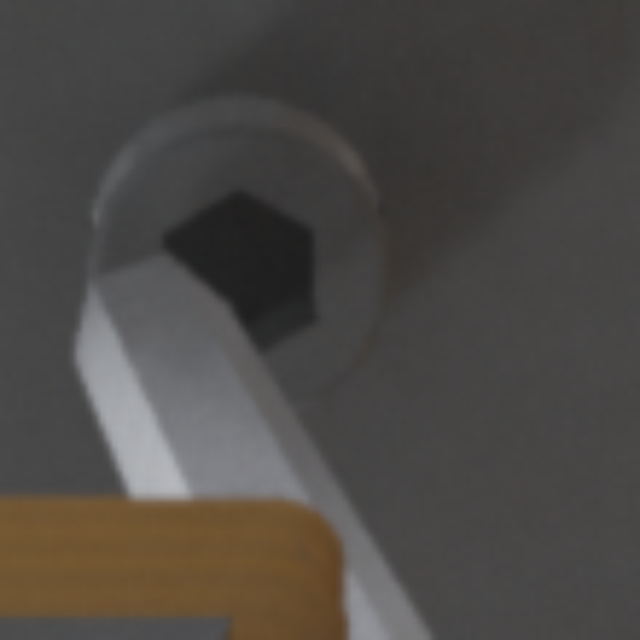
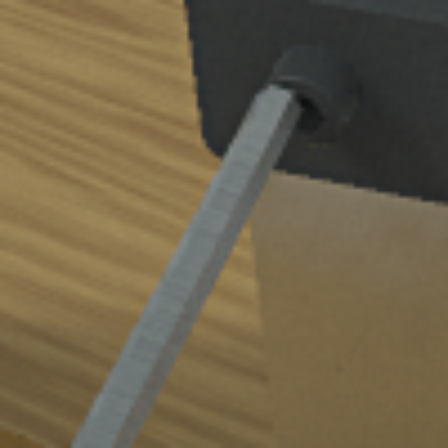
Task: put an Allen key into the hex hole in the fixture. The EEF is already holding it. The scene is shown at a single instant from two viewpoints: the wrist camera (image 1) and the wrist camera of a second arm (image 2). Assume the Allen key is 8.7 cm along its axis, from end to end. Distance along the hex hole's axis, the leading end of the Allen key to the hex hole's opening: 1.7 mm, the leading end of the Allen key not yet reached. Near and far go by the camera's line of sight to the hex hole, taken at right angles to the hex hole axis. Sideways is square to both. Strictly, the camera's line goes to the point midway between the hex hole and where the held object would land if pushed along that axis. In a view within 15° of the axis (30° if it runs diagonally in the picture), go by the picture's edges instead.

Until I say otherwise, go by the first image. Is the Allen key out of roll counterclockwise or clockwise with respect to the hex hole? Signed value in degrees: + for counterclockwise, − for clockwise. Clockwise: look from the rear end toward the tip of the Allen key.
-13

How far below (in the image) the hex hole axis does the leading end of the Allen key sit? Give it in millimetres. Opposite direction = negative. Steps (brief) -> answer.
Tip at x=150, y=329, hex hole at x=241, y=277
Gap along the axis ≈ 1.7 mm
Pushed straight in, it lands at x=150, y=318
Its miss has a component of 39.9 px down in the image
Scale that way ≈ 29.8 px/mm
Offset = 39.9 / 29.8 = 1.3 mm
Final answer: +1.3

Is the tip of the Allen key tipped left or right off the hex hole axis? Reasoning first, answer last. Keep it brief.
Tip at x=150, y=329
20 mm back along its center line: x=222, y=471
If it were straight, that would be at x=145, y=472
The difference has a component of 76.2 px right
At about 35.88 px/mm, that's 76.2 / 35.88 = 2.1 mm
Its rear end leans asin(2.1 / 20) = 6° that way, so its tip points left
Final answer: left
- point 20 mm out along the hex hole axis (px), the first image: x=251, y=409
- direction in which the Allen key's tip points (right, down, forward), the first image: [-0.20, -0.27, 0.94]
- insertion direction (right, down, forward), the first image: [-0.09, -0.27, 0.96]
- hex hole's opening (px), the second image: x=300, y=113
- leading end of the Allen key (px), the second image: x=281, y=100
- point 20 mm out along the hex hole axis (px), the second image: x=231, y=231
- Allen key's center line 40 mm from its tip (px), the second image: x=135, y=380
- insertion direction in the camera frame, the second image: [0.37, -0.54, 0.76]
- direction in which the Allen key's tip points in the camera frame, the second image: [0.36, -0.62, 0.70]
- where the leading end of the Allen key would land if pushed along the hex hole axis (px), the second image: x=286, y=90

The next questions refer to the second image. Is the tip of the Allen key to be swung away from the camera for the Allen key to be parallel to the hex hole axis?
yes

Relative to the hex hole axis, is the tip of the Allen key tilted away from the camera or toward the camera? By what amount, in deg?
toward, 5°

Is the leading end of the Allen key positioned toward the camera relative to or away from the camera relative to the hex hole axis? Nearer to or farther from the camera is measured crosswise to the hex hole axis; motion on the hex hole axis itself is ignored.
toward
